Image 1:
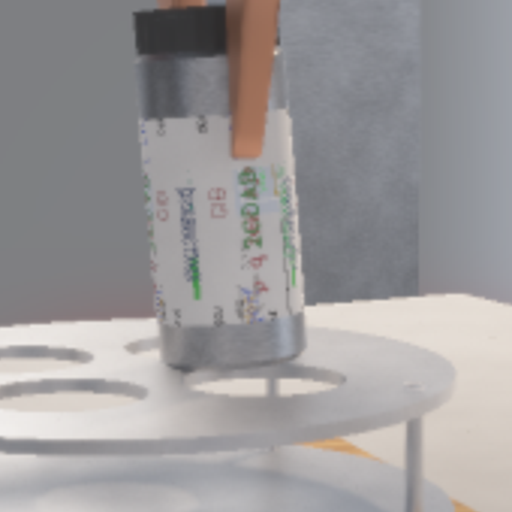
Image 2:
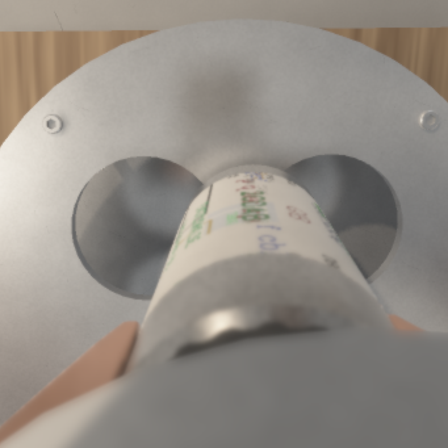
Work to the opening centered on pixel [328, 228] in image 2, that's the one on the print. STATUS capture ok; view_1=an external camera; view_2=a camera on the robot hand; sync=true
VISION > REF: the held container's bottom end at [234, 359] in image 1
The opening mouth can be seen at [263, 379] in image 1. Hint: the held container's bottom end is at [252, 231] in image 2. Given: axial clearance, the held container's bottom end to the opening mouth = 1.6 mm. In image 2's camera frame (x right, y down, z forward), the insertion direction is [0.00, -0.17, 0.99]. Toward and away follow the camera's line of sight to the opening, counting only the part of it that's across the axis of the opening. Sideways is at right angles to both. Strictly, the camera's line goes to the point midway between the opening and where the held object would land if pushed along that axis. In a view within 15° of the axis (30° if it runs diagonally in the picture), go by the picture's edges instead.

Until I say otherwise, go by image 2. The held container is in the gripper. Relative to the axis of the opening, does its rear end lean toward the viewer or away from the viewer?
away

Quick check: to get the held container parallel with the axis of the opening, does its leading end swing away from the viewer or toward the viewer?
away

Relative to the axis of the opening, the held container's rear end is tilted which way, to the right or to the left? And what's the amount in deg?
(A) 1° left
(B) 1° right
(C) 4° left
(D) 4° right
C

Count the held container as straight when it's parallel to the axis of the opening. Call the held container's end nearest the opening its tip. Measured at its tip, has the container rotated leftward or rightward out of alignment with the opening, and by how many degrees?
Rightward, 4°
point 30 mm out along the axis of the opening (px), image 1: [262, 272]
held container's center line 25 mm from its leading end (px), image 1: [227, 274]
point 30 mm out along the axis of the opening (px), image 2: [357, 259]
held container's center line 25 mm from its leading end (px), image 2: [255, 263]
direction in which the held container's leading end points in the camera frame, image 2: [0.04, -0.23, 0.97]
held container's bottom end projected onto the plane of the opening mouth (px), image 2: [251, 229]
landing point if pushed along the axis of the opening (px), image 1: [234, 364]

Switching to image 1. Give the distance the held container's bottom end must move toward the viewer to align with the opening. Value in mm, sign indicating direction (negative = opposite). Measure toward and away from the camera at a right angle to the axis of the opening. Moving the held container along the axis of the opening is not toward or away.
22.8

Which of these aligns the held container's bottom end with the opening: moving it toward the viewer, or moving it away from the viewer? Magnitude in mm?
toward, 22.8 mm
